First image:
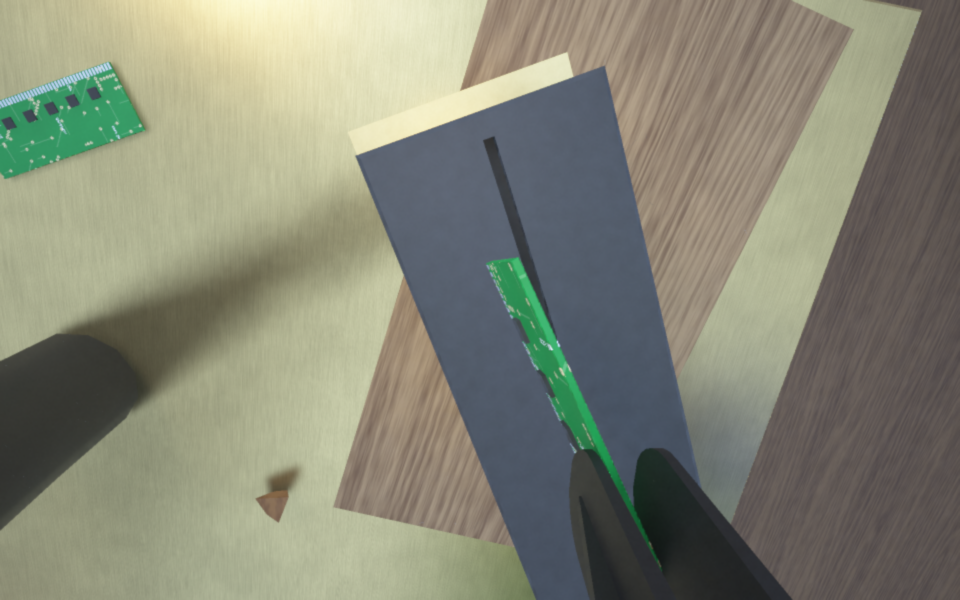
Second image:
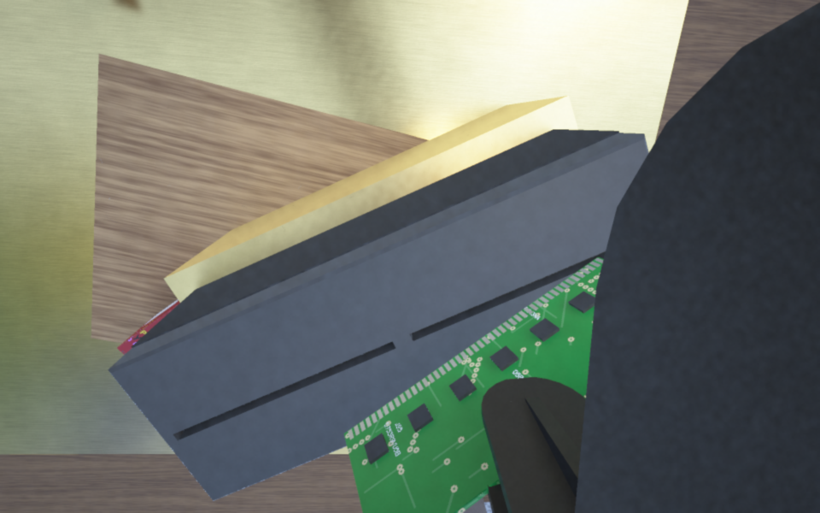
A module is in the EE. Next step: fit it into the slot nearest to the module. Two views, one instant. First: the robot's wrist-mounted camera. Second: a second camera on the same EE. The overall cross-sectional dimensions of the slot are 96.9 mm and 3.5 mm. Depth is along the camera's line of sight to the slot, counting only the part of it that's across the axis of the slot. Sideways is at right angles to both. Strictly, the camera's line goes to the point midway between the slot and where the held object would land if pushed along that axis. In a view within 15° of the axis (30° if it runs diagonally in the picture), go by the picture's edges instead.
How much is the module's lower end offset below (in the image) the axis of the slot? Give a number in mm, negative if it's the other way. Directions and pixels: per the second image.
4.5
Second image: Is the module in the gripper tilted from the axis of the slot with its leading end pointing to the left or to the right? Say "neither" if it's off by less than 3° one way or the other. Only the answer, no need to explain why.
Left
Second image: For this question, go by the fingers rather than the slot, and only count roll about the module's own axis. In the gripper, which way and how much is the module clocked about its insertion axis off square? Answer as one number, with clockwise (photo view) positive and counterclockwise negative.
-26°
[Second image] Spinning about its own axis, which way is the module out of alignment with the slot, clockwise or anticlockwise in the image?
It's out anticlockwise.
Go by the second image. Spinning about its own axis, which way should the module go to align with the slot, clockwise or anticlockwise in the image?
It should go clockwise.
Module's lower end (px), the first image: x=564, y=424
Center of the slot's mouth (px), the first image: x=537, y=293
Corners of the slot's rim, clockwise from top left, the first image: x=483, y=142, x=495, y=138, x=582, y=417, x=572, y=420
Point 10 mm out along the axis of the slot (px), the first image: x=544, y=304
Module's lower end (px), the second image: x=476, y=343
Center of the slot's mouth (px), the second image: x=527, y=288
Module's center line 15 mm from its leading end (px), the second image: x=502, y=370
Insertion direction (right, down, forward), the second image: [-0.07, -0.31, 0.95]
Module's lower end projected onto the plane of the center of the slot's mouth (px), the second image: x=458, y=301
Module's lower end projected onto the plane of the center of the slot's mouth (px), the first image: x=541, y=371
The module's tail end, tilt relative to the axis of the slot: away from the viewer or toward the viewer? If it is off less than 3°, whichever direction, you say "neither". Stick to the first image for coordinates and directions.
Toward
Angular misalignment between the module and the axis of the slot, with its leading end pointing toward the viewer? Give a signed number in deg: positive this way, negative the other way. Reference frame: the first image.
-12
